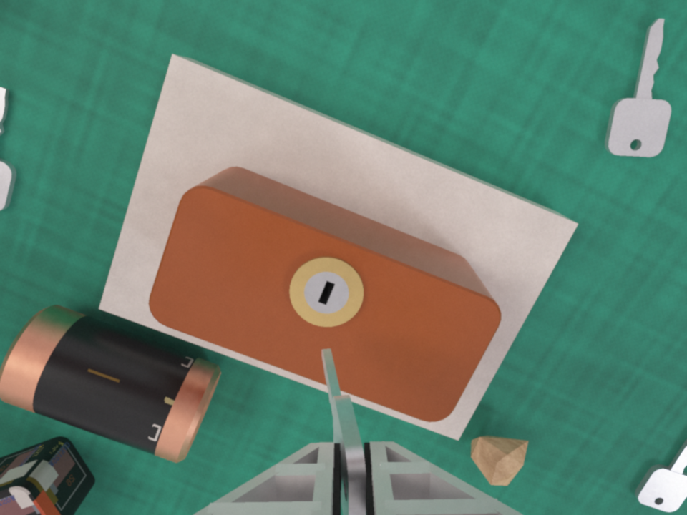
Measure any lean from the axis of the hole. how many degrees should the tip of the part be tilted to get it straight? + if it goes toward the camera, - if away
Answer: -6°
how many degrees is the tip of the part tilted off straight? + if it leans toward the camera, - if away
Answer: +6°
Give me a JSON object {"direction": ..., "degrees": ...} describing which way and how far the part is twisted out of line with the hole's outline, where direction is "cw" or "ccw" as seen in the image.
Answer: {"direction": "ccw", "degrees": 23}
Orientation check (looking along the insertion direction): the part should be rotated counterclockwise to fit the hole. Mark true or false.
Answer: False
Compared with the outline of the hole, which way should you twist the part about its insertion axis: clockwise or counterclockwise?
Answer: Twist it clockwise.
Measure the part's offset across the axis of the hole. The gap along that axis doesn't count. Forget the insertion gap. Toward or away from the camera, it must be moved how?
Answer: Toward the camera
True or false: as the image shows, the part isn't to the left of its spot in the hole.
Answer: True
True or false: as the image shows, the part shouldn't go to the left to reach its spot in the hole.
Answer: False
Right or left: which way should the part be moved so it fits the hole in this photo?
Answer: left
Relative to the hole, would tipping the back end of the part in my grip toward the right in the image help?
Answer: No
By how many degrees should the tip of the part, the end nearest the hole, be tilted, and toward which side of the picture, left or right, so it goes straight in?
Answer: 10° to the right
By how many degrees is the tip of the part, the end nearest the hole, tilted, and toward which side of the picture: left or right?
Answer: 10° to the left
